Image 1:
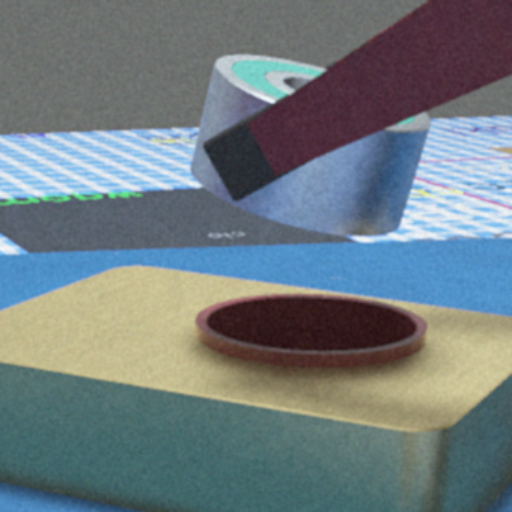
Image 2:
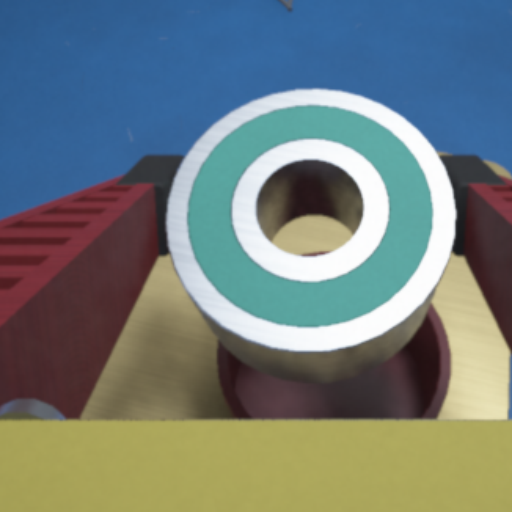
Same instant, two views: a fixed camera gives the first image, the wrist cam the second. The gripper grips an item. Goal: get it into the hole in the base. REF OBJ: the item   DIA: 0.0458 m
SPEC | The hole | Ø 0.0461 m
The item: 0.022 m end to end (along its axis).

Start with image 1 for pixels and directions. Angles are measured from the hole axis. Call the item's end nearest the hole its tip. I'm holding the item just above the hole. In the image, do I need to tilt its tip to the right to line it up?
Yes

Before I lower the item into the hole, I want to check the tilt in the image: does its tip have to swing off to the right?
Yes

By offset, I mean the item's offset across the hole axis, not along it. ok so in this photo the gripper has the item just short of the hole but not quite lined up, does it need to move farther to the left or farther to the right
farther to the right

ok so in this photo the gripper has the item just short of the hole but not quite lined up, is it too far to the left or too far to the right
too far to the left

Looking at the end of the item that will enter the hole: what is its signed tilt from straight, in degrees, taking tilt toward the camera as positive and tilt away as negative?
-6°

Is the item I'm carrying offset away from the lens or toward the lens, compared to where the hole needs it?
It's offset toward the lens.
